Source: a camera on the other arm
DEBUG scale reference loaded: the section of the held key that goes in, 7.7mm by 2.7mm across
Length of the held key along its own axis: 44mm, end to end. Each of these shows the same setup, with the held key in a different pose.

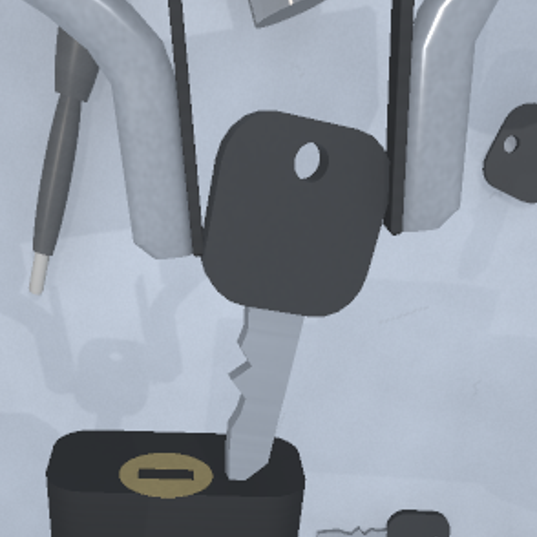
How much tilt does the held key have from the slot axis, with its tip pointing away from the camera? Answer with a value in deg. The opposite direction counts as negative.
-5
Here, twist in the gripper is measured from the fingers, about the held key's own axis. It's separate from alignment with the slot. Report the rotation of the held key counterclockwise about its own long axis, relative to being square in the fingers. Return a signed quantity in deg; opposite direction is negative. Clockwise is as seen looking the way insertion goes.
9
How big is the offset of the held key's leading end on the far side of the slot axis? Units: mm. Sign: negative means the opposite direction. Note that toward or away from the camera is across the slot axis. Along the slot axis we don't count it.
-3.8
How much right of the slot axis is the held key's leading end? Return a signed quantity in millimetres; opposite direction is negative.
9.9
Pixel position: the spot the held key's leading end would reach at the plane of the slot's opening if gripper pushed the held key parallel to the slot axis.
(233, 489)

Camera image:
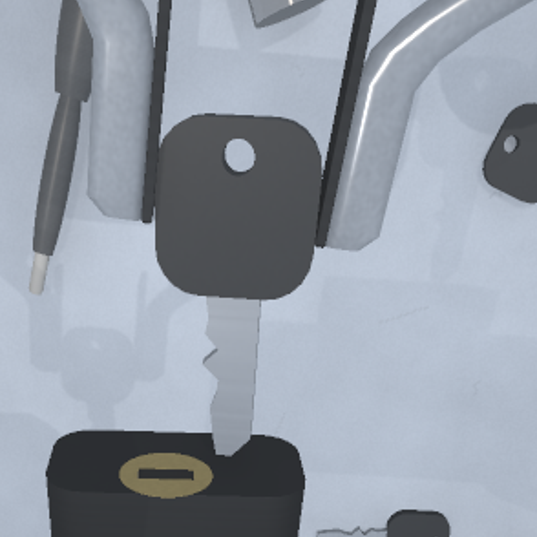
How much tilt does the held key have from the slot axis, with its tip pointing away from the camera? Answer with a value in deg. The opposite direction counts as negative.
-1
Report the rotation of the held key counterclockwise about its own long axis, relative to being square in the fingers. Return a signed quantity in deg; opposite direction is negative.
-9
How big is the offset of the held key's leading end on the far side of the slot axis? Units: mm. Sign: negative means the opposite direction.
6.4
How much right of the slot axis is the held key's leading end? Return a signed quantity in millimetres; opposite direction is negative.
8.6
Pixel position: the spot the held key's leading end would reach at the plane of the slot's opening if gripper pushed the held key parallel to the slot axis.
(224, 456)

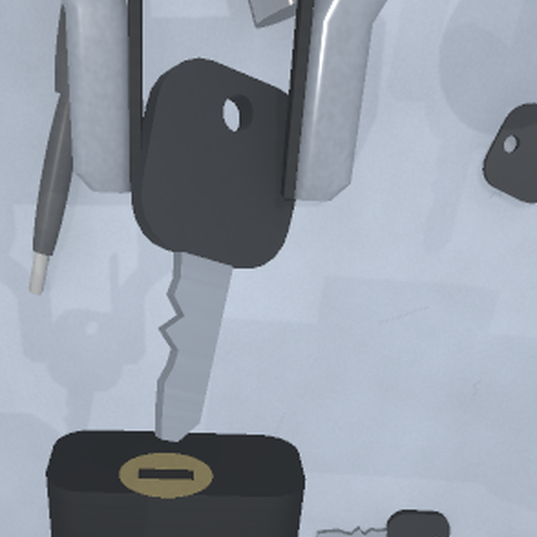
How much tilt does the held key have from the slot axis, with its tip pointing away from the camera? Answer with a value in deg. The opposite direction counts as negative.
-19
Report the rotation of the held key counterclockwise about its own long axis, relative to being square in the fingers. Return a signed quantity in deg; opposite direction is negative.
23
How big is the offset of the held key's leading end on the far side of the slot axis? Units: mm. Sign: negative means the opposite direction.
-4.4
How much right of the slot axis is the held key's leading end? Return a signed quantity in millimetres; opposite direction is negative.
-0.1
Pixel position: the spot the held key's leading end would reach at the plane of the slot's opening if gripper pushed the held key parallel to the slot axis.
(165, 489)

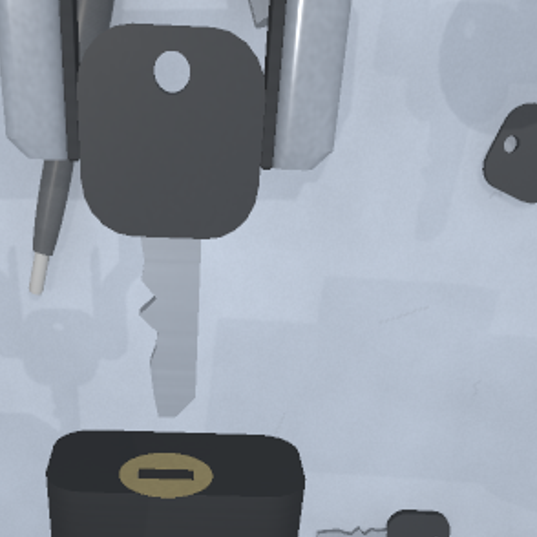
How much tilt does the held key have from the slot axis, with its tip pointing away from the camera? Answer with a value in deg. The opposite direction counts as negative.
0
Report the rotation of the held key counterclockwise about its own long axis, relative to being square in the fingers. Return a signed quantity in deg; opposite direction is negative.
0
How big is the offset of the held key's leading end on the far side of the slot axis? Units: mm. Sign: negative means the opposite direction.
0.0
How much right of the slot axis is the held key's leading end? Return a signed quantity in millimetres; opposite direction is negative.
0.0
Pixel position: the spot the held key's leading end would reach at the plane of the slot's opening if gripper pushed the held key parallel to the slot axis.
(166, 474)

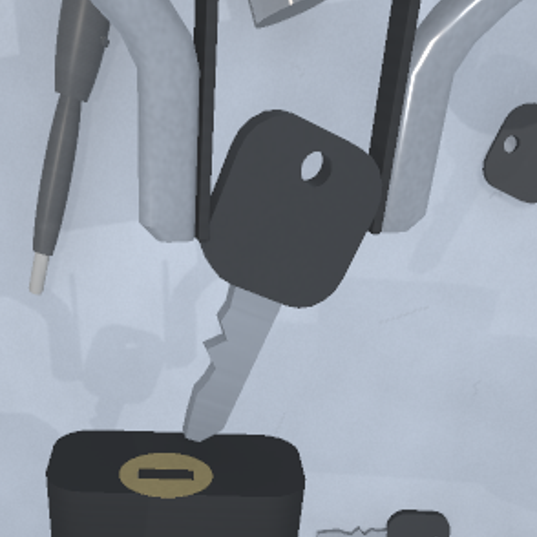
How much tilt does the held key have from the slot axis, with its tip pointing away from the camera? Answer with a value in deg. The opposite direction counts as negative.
-1
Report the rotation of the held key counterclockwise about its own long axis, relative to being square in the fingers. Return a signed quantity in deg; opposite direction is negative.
-4
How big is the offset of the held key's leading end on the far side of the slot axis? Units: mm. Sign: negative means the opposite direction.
8.1
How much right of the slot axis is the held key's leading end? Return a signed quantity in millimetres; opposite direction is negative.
3.6
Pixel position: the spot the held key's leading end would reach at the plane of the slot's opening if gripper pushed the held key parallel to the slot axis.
(190, 450)
